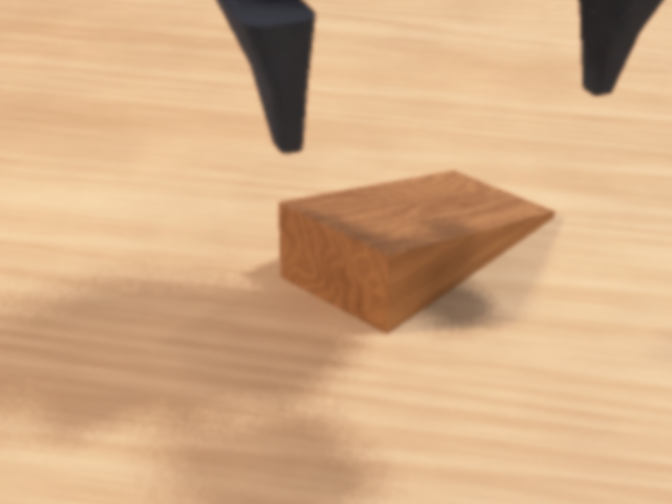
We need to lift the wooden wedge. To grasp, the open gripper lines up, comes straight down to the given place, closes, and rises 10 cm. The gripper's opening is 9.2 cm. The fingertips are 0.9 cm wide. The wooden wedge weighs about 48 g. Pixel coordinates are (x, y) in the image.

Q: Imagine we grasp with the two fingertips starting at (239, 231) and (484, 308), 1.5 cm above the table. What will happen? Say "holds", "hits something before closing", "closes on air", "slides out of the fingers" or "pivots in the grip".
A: holds
